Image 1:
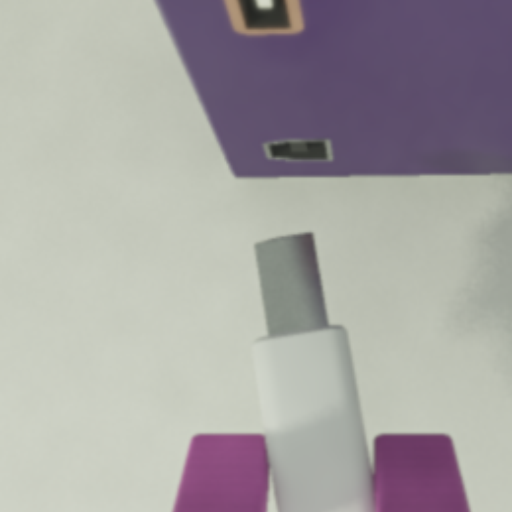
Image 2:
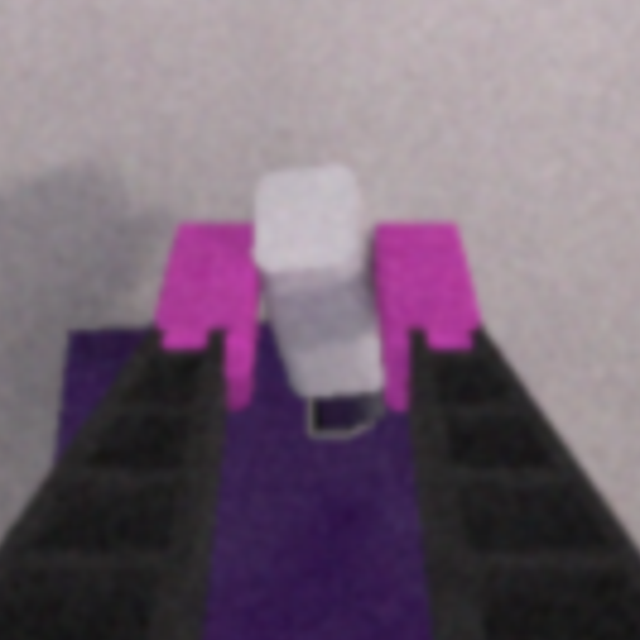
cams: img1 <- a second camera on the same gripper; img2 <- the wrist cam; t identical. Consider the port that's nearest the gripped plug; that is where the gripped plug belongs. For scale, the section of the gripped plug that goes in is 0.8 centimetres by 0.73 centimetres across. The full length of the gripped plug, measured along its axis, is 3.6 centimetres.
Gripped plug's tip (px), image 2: [355, 398]
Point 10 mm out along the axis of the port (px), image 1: [297, 223]
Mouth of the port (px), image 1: [298, 150]
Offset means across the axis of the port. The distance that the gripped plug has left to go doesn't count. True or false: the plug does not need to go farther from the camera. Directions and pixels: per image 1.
False
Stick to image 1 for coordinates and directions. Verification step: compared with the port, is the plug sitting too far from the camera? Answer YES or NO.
NO
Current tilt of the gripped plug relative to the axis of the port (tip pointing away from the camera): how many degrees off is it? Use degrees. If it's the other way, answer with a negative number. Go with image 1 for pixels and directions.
+2
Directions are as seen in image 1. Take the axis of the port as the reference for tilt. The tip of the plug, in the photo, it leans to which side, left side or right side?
left
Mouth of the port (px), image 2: [340, 403]
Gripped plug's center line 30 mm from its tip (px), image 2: [314, 249]
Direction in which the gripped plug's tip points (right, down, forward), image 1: [-0.16, -0.94, 0.31]
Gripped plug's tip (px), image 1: [284, 244]
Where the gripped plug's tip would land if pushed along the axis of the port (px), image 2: [353, 463]
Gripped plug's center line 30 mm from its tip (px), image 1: [324, 492]
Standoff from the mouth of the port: 14.7 mm
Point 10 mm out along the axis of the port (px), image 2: [341, 359]
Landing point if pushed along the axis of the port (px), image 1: [285, 130]
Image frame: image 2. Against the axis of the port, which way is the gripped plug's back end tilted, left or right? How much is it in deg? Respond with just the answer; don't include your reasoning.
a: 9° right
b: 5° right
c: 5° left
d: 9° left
d
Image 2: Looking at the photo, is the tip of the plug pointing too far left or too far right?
It's pointing too far right.
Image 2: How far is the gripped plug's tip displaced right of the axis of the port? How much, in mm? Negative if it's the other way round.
+1.8
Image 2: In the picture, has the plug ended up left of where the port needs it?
No
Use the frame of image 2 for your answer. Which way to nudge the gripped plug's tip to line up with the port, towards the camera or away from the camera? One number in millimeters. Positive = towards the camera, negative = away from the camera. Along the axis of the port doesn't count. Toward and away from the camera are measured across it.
-8.5
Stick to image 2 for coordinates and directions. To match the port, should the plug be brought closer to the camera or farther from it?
Farther
